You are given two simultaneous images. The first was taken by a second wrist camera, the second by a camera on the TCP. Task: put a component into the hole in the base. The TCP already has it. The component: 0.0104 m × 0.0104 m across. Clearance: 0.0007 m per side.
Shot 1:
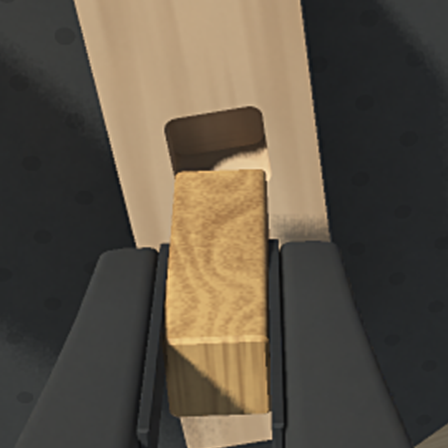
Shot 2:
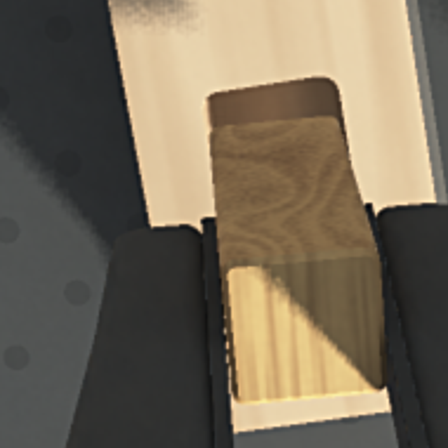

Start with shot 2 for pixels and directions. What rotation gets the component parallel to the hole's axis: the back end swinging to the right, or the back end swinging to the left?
Left

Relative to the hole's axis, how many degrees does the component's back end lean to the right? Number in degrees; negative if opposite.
6

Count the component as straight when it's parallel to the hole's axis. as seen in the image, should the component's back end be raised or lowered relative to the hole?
it should be raised.

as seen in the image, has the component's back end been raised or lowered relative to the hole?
it's been lowered.

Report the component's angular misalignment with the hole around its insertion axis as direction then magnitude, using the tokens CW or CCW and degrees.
CW 5
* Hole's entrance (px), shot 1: (218, 152)
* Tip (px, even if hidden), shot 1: (223, 206)
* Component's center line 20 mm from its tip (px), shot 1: (220, 315)
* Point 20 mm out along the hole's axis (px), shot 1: (233, 260)
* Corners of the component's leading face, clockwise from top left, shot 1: (178, 173), (262, 169), (265, 238), (185, 241)
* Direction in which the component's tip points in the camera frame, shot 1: [-0.01, -0.63, 0.78]
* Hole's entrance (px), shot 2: (278, 151)
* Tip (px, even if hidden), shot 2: (278, 181)
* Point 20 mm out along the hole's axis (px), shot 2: (268, 214)
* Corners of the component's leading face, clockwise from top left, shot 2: (213, 130), (333, 119), (341, 231), (223, 242)
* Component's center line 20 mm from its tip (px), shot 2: (295, 272)
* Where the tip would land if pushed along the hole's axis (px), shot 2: (282, 150)
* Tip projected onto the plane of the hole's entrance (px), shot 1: (216, 153)

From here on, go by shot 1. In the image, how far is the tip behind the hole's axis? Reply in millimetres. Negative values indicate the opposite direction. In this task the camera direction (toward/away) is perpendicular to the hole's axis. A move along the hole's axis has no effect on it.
0
